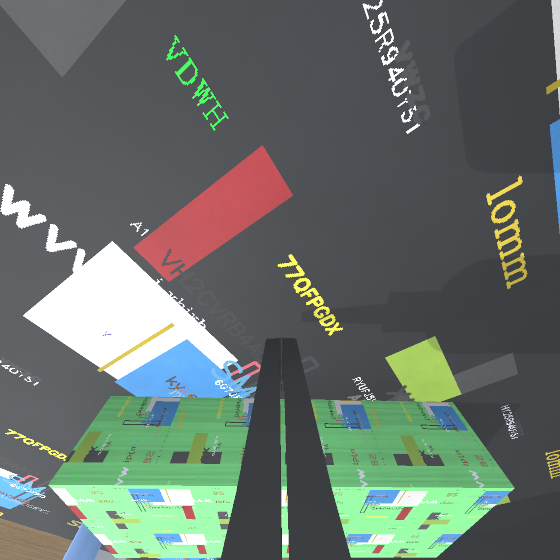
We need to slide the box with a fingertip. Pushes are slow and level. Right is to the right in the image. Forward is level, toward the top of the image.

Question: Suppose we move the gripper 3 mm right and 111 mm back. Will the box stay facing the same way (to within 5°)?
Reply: Yes

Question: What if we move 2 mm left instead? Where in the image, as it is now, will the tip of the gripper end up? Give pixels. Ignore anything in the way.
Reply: (276, 342)

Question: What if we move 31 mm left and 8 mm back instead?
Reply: (210, 356)

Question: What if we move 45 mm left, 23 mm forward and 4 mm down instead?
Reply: (165, 291)
